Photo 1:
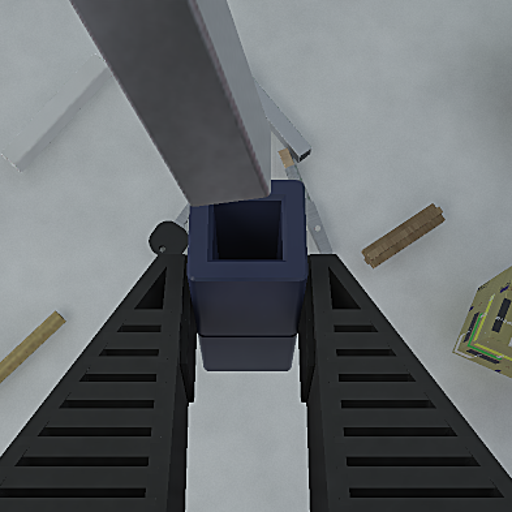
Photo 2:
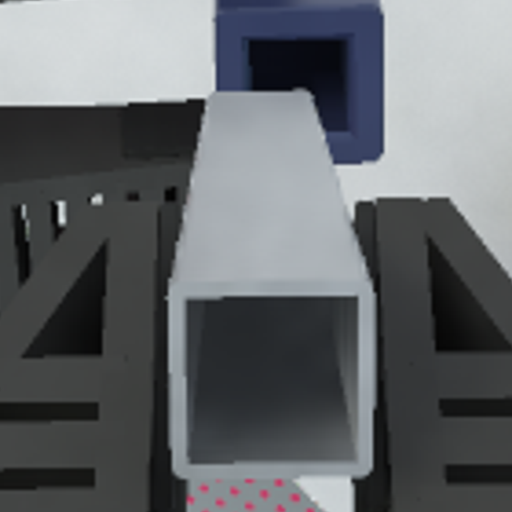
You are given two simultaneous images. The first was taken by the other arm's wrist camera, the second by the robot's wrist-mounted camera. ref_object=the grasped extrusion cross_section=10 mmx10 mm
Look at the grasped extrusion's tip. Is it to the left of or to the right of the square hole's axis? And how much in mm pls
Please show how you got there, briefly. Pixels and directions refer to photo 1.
Tip at (230, 167), square hole at (247, 227)
Gap along the axis ≈ 20.3 mm
Pushed straight in, it lands at (233, 251)
Its miss has a component of 14.4 px left
Scale that way ≈ 6.71 px/mm
Offset = 14.4 / 6.71 = 2.1 mm
Final answer: left, 2.1 mm

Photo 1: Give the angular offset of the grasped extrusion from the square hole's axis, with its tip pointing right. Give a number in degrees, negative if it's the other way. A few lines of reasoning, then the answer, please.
Tip at (230, 167)
20 mm back along its center line: (172, 38)
If it were straight, that would be at (225, 35)
The difference has a component of 53.7 px left
At about 10.73 px/mm, that's 53.7 / 10.73 = 5.0 mm
Its back end leans asin(5.0 / 20) = 14° that way, so its tip points right
Final answer: 14

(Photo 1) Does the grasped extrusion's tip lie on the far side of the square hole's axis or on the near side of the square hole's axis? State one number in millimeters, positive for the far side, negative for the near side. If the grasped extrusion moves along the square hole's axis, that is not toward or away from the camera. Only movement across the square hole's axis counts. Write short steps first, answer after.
Photo 1: tip at (230, 167), square hole at (247, 227)
Photo 2: tip at (260, 143), square hole at (299, 88)
Let g be the gap along the axis, d the offset away from photo 1's camera, and s the offset to the right in photo 1
s ≈ -2.1 mm
In photo 1 it looks 7.1 mm out along the axis: 0.52 g + 0.85 d + 0.02 s = 7.1
In photo 2 it looks -4.1 mm across the axis (right is positive): 1.0 d - 0.01 s = -4.1
Solving: g = 20.5 mm, d = -4.1 mm
Final answer: -4.1

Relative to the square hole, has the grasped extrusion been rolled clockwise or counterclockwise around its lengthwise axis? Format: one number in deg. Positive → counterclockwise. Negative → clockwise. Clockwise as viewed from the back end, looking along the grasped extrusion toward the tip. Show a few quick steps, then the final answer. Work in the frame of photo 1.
Across its tip, its midline runs from (190, 172) to (270, 161)
Matched to the square hole, that would run from (190, 173) to (270, 160)
So it's rolled about 1° clockwise
Final answer: -1

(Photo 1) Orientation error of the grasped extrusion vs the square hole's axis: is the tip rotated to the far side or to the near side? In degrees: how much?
near side, 1 degree
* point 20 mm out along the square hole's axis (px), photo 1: (247, 140)
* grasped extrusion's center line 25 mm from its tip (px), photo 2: (262, 181)
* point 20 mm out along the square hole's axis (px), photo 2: (303, 161)
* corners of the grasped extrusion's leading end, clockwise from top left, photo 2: (207, 91), (312, 90), (312, 194), (209, 195)
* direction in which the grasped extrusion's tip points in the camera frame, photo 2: [0.00, -0.24, 0.97]
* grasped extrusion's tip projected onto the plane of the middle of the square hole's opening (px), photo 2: (260, 71)

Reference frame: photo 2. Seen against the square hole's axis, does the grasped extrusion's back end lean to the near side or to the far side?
near side

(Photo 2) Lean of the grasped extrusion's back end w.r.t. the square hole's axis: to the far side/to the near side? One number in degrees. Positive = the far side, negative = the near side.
-15
